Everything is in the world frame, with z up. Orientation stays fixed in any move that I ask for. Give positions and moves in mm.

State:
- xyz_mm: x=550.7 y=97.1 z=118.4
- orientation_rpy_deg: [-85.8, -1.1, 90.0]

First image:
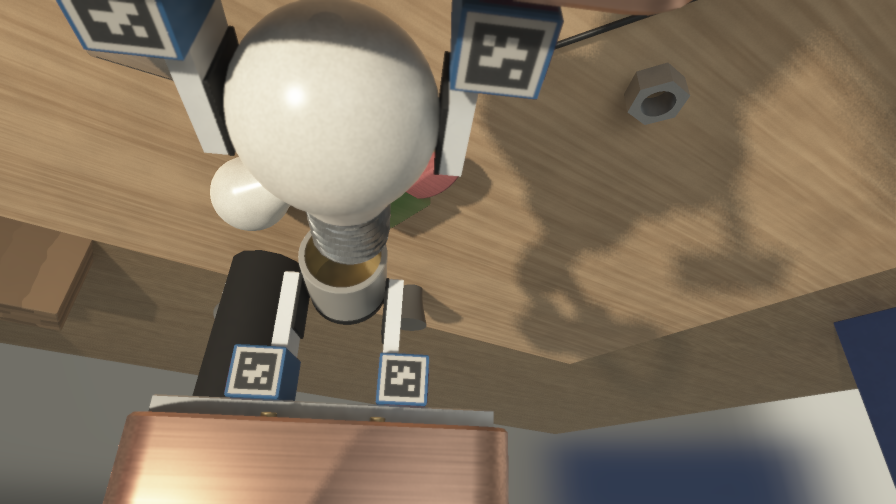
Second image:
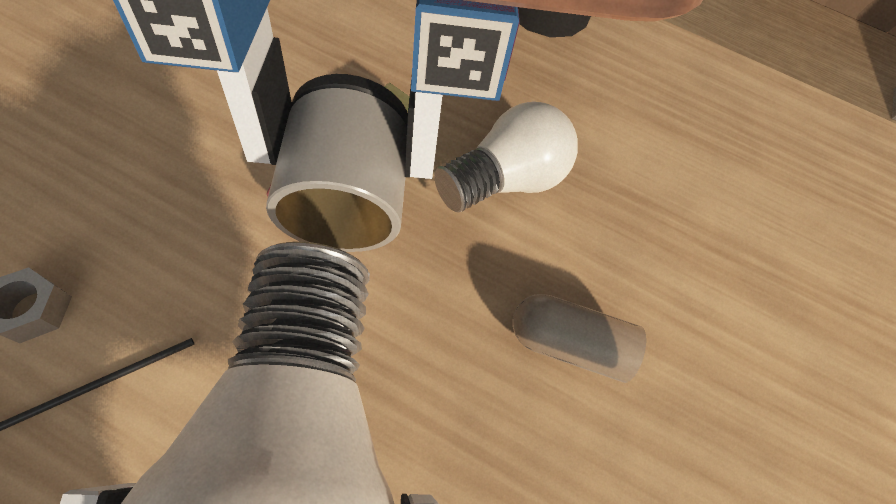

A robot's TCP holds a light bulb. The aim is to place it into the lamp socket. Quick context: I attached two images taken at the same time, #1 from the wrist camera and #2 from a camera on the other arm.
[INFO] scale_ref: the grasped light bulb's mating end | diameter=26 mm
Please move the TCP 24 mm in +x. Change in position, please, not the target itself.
x=24.0 y=0.0 z=0.0
